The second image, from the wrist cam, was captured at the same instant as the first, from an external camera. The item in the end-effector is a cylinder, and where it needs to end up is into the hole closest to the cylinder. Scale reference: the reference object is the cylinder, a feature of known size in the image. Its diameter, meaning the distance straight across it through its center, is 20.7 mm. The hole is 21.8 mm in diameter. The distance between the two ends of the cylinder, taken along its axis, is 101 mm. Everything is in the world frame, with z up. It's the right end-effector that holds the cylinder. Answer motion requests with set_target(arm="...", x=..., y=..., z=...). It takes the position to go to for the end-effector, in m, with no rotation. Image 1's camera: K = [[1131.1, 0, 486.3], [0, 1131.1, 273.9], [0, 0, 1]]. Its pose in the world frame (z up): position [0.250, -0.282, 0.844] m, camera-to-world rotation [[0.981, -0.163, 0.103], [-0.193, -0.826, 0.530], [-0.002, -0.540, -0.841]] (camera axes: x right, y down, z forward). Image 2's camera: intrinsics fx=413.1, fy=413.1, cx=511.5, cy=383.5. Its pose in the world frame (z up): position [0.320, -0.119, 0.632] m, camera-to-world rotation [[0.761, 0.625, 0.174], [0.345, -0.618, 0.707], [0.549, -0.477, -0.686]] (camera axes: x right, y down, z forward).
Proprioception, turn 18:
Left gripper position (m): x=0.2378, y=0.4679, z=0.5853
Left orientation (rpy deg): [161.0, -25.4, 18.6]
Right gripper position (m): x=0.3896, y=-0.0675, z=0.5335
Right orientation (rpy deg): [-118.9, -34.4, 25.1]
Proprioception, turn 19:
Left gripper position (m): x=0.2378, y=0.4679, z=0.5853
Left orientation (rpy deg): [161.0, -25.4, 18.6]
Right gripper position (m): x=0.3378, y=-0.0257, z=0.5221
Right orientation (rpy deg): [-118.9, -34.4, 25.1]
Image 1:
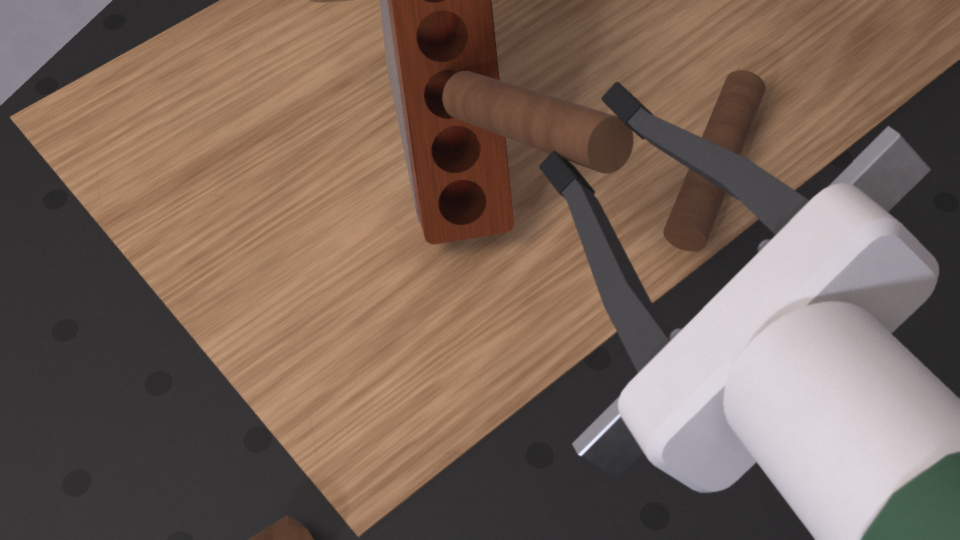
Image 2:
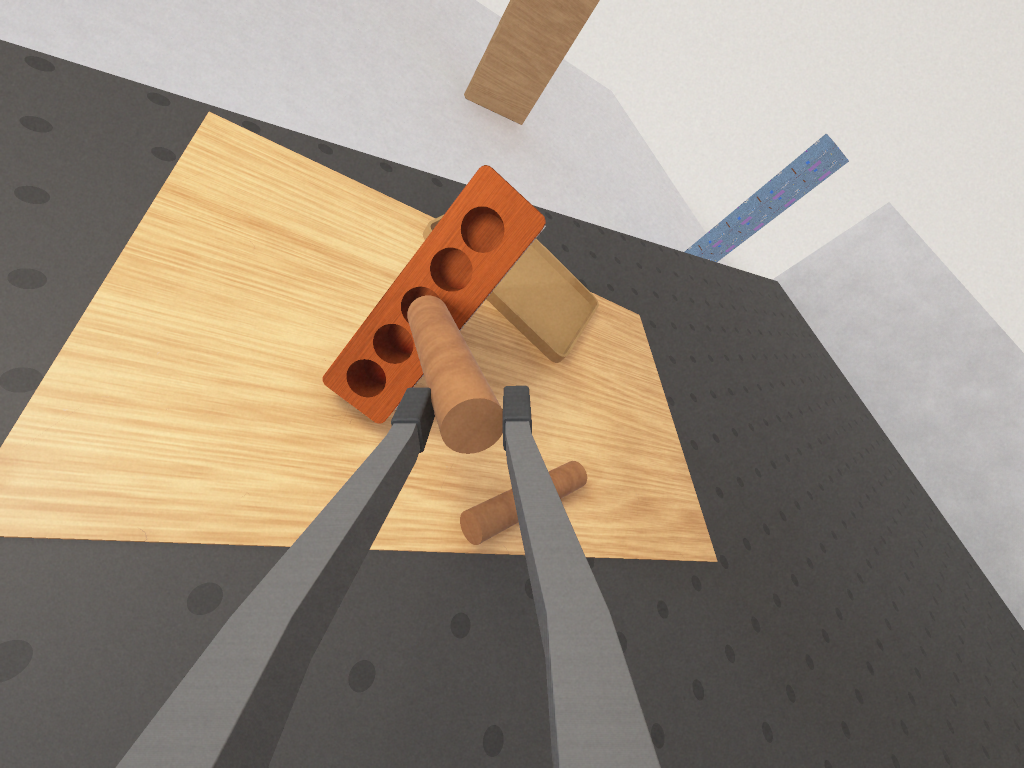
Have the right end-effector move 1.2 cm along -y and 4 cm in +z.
set_target(arm="right", x=0.3378, y=-0.0377, z=0.5621)
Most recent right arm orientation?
[-118.9, -34.4, 25.1]
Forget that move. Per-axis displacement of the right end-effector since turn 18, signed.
x=-0.0518, y=0.0418, z=-0.0114
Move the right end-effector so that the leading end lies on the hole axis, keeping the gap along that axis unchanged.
set_target(arm="right", x=0.3324, y=-0.0260, z=0.5216)
